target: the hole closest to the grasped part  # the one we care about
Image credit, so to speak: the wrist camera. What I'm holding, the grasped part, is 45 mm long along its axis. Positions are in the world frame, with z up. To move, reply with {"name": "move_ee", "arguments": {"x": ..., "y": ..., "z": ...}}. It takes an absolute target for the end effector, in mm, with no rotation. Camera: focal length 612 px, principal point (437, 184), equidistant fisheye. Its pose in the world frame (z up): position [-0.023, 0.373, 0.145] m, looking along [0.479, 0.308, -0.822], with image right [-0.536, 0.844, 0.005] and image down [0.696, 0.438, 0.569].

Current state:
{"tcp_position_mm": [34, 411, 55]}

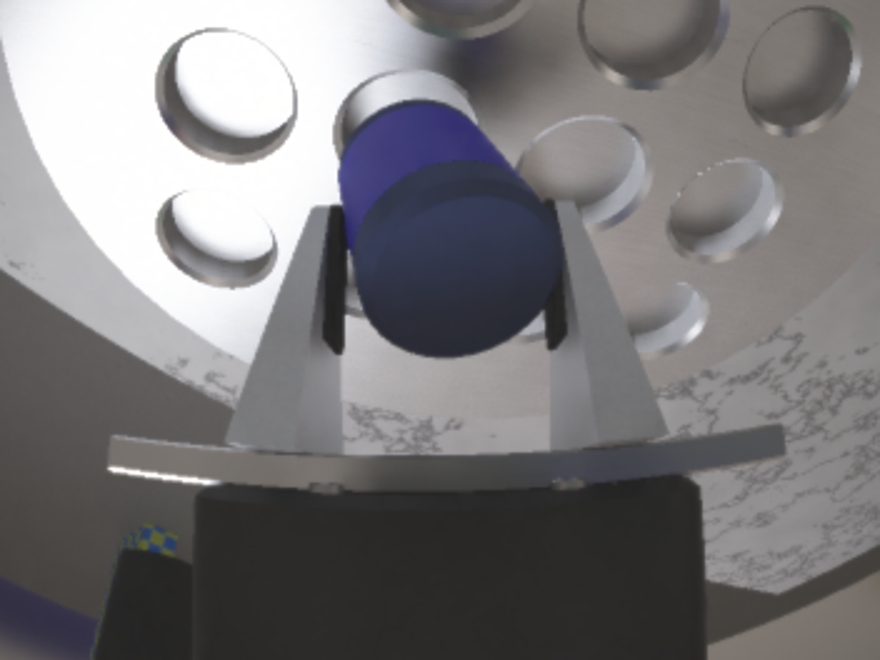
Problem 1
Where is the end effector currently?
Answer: [34, 411, 55]
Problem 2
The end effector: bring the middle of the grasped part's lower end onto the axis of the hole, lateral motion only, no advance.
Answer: {"name": "move_ee", "arguments": {"x": 38, "y": 412, "z": 55}}
